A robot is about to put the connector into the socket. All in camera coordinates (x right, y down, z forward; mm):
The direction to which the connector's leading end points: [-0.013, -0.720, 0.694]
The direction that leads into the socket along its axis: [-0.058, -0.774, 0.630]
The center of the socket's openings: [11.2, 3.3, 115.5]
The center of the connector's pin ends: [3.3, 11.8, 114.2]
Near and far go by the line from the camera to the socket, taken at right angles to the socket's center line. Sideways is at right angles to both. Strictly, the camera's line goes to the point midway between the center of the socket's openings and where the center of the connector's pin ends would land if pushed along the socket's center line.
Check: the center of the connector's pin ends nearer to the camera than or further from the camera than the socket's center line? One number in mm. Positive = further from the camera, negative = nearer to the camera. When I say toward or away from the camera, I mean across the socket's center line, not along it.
3.3
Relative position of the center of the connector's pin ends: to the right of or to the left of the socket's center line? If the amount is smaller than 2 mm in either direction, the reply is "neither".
Left
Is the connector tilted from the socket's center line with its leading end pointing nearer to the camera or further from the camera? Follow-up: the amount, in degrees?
5 deg further
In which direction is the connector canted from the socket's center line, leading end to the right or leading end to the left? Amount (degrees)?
2 deg right
